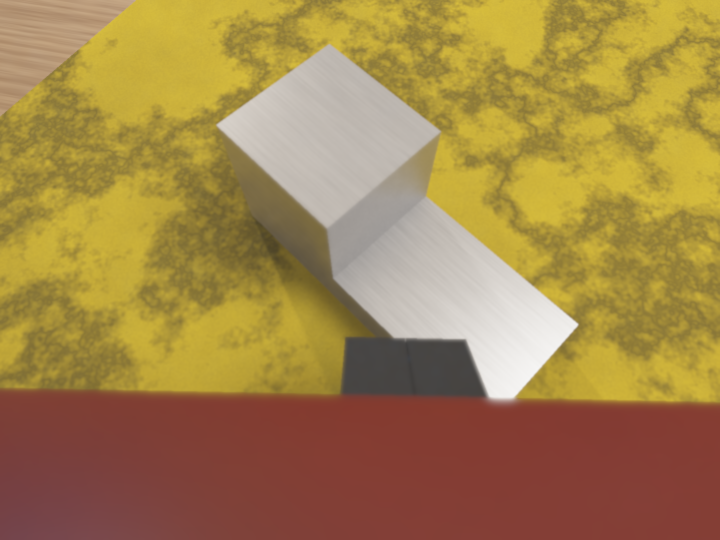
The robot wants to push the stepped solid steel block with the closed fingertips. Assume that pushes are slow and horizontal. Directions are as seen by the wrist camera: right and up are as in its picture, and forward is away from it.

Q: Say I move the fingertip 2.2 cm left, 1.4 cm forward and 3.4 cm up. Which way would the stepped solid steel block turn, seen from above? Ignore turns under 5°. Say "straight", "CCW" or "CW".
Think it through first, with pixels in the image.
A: The push goes from [404, 363] to [315, 222].
In the image, it goes mostly up.
The center of mass is at [369, 221]. Projected to the push's height, it's at [371, 191].
The push's line passes left of the center of mass.
Pushing up, left of the center of mass, turns it clockwise.
Answer: CW
